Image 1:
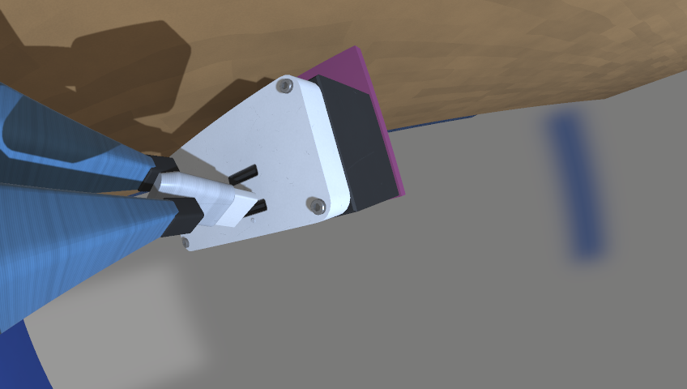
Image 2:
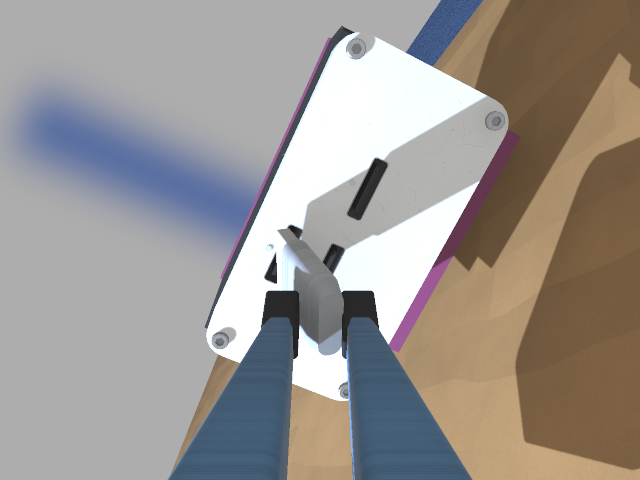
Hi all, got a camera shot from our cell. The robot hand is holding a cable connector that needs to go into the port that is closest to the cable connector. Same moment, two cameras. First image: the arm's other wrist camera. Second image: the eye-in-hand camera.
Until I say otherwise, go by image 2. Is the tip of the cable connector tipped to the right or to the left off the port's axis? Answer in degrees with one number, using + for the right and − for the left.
-17.5
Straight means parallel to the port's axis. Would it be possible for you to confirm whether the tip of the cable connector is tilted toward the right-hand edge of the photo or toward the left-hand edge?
It is tilted toward the left-hand edge.
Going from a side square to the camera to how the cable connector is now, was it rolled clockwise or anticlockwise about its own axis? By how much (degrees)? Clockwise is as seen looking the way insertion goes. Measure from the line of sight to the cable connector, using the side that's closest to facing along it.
31.2 deg clockwise
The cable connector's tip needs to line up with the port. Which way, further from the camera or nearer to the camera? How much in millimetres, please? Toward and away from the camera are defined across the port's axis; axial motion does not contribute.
0.1 mm further
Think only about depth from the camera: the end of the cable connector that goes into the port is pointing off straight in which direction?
Toward the camera
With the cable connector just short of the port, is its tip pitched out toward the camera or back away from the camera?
Out toward the camera
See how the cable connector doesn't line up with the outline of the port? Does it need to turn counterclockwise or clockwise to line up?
clockwise
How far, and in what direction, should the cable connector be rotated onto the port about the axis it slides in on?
25.5 degrees clockwise
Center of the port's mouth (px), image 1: (250, 209)
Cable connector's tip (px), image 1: (244, 210)
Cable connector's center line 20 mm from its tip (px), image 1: (204, 203)
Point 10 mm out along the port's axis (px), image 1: (233, 213)
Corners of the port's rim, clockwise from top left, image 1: (235, 208), (264, 198), (267, 209), (238, 218)
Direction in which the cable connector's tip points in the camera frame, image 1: [0.57, 0.18, 0.80]
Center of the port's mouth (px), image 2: (283, 254)
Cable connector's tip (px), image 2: (283, 257)
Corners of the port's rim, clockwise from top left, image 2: (289, 224), (303, 230), (277, 284), (263, 278)
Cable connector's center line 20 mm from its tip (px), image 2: (303, 286)
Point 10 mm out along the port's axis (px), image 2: (282, 264)
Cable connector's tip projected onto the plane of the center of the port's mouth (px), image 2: (283, 254)
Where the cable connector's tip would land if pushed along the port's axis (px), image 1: (250, 209)
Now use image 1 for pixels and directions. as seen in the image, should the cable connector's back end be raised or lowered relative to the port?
it should be lowered.
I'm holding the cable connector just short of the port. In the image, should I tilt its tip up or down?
Up
